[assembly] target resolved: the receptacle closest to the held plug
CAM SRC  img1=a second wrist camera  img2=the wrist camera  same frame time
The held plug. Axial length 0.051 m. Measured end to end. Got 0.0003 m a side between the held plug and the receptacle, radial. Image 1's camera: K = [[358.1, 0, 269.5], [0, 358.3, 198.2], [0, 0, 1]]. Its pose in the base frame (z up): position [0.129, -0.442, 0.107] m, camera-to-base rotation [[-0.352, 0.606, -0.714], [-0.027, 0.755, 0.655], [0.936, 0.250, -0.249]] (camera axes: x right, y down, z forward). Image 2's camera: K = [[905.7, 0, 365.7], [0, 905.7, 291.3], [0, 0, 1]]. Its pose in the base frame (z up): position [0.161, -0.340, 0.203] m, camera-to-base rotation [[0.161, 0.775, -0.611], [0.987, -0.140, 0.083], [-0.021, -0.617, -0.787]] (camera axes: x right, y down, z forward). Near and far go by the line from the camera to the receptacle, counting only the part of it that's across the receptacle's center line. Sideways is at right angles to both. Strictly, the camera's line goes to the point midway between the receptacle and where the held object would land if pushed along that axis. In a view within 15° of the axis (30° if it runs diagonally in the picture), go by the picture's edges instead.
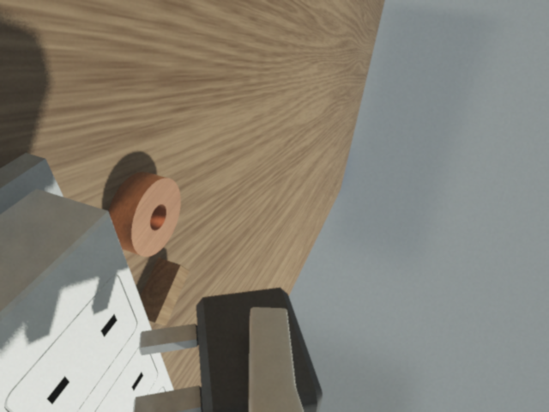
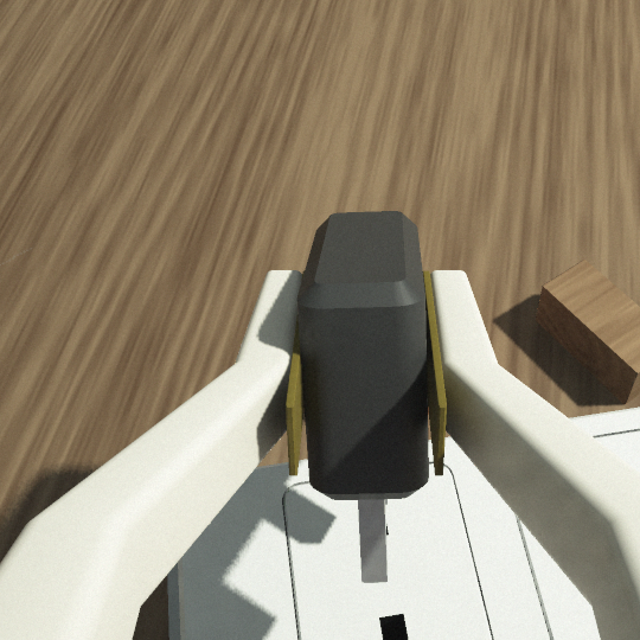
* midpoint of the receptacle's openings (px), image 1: [85, 355]
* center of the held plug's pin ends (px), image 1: [137, 375]
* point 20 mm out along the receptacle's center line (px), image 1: [139, 379]
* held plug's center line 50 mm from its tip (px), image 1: [296, 348]
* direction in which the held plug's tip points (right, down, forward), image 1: [-0.97, 0.07, -0.22]
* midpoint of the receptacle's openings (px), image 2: [384, 575]
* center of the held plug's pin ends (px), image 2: [375, 532]
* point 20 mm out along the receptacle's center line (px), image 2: [383, 531]
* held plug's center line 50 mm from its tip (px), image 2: [363, 251]
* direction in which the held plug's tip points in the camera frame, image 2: [0.04, 0.94, 0.33]
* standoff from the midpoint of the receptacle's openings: 19.1 mm
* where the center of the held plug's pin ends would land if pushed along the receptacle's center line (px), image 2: [377, 574]
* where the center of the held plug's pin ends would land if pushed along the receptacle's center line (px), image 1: [85, 352]
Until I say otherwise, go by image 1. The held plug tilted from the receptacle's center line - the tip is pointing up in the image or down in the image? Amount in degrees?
down, 30 degrees
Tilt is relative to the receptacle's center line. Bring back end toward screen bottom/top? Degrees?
Toward screen bottom, 30°
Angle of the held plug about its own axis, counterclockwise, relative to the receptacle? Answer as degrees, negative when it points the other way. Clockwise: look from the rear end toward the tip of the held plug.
-10
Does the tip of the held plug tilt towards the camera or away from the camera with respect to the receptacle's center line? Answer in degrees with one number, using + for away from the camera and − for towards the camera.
-14
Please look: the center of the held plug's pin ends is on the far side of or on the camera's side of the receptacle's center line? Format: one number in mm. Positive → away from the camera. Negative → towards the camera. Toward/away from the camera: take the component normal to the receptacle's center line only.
-1.1
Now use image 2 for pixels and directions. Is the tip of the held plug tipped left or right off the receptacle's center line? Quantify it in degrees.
right, 1 degree
